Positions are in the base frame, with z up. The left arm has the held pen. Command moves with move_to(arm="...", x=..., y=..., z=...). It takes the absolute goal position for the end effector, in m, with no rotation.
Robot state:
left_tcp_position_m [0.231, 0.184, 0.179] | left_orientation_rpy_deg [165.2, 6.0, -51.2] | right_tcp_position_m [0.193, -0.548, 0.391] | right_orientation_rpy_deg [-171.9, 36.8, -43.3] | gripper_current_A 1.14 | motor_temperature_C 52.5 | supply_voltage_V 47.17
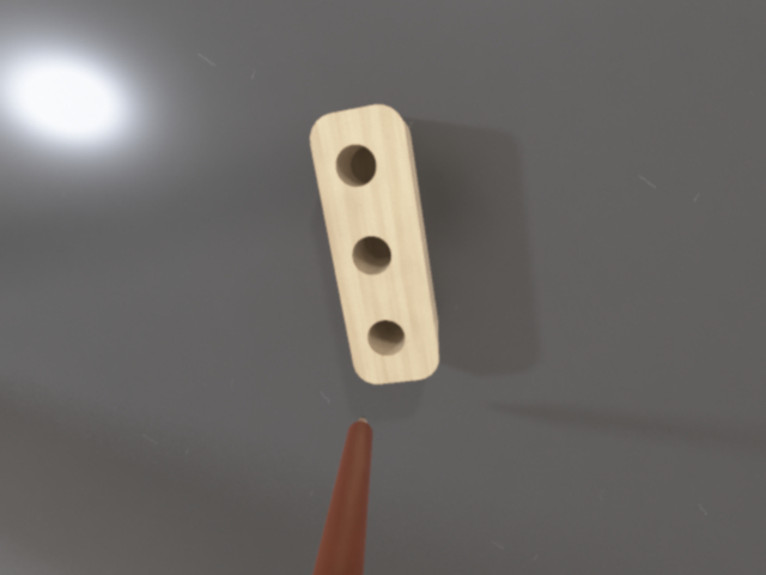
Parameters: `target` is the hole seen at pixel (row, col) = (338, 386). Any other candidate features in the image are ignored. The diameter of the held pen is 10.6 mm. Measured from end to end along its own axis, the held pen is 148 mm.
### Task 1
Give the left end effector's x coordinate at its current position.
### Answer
0.231 m
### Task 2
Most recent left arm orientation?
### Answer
[165.2, 6.0, -51.2]
